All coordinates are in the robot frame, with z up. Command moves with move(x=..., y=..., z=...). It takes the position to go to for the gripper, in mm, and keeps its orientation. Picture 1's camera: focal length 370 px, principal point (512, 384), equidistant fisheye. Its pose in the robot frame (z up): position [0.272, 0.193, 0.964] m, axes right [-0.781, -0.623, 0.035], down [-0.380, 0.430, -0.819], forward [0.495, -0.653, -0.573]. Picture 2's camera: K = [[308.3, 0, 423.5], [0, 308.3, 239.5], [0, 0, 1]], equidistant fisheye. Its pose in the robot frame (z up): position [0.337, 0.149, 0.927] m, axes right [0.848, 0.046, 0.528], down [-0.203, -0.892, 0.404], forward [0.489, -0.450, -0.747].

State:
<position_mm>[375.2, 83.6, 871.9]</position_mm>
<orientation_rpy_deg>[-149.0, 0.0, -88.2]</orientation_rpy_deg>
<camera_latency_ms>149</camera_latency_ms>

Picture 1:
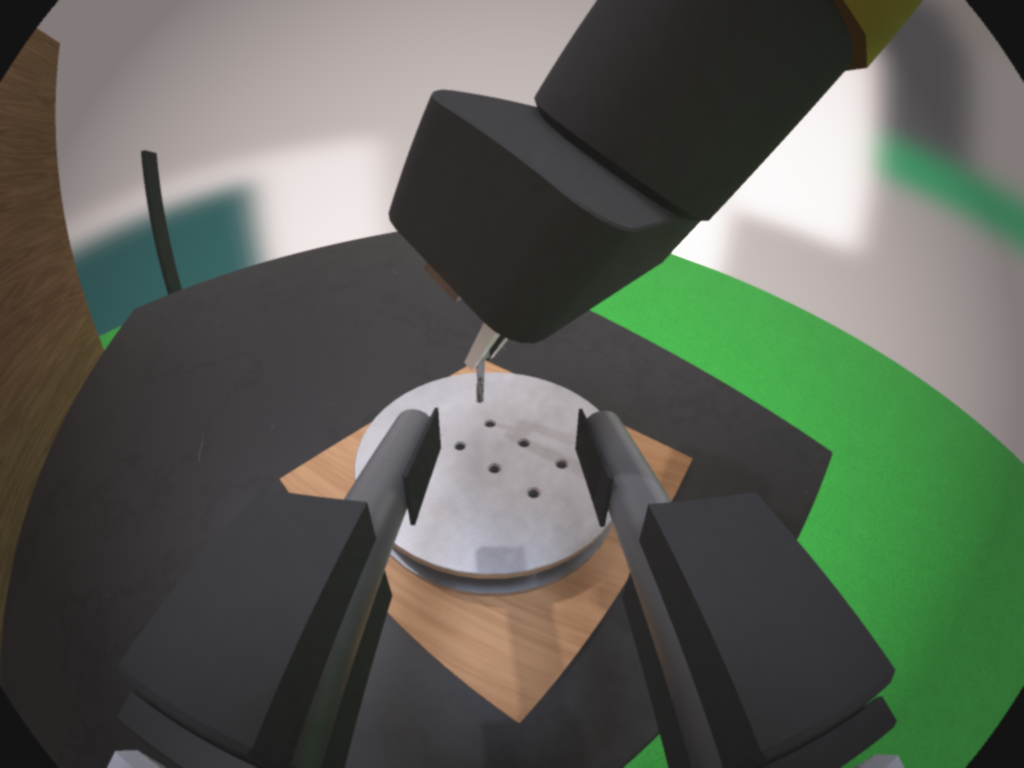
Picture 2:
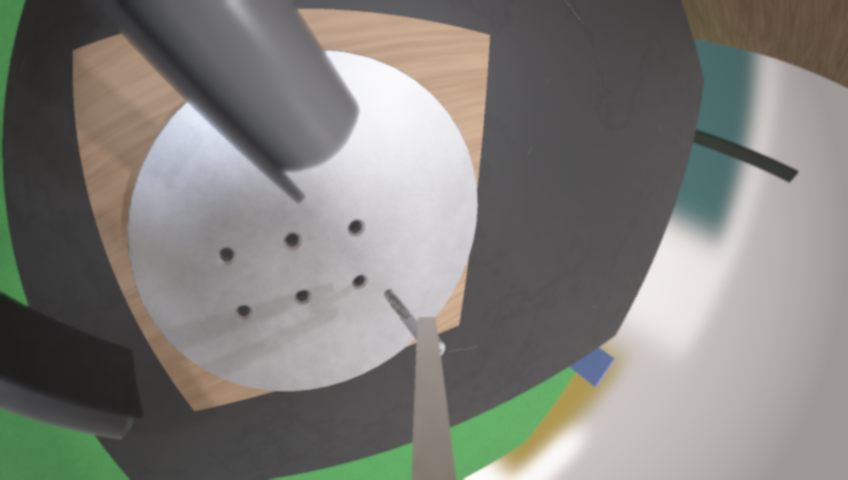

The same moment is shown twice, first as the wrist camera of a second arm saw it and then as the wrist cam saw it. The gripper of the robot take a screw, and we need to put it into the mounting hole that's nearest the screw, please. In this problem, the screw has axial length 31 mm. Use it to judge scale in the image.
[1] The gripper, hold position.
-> move(x=375.2, y=83.6, z=871.9)

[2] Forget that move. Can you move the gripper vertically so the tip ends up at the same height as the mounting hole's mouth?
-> move(x=375.2, y=83.6, z=859.1)
